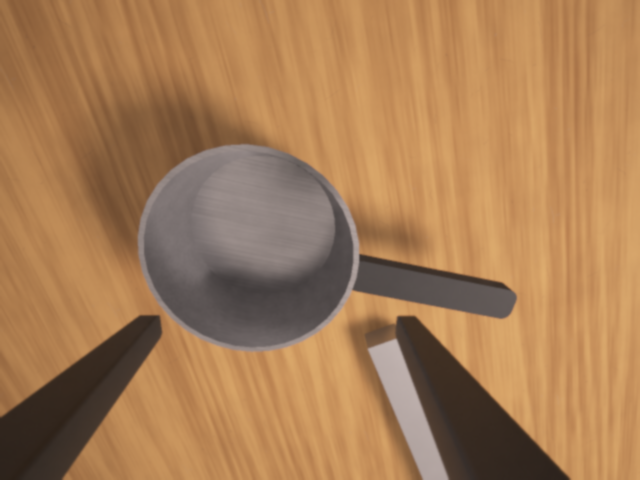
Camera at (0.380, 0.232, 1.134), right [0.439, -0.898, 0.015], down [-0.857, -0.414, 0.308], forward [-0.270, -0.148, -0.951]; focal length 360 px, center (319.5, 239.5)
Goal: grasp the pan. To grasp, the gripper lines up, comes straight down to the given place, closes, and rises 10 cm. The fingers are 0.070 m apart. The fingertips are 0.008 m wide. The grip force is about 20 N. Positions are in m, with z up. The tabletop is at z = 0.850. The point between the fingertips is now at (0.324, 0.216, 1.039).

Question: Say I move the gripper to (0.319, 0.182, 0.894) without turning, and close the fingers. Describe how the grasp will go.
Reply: It's held firmly, and lifts cleanly.
